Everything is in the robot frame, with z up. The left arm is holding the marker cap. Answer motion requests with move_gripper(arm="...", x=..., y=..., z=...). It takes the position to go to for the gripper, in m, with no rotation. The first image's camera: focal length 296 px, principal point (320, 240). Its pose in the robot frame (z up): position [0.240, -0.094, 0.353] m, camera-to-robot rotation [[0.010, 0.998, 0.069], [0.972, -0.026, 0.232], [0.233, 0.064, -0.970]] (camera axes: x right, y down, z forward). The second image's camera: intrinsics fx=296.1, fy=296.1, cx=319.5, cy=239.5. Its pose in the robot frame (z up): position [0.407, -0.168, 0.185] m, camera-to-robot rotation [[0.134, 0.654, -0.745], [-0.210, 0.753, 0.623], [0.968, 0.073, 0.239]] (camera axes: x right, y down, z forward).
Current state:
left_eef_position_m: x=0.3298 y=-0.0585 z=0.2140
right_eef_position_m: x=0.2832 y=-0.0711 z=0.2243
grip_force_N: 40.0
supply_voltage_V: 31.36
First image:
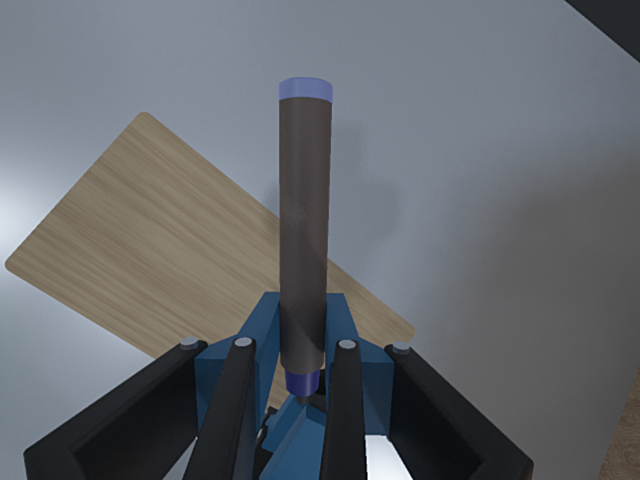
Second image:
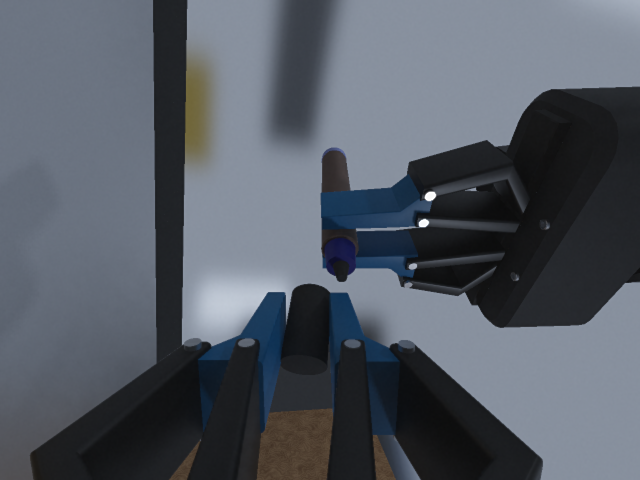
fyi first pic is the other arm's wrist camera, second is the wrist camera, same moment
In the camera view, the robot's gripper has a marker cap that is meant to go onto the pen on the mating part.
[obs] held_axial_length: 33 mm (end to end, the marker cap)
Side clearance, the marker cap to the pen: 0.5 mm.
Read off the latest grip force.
40.0 N

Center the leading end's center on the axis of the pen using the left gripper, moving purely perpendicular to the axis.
move_gripper(arm="left", x=0.3315, y=-0.0716, z=0.2252)
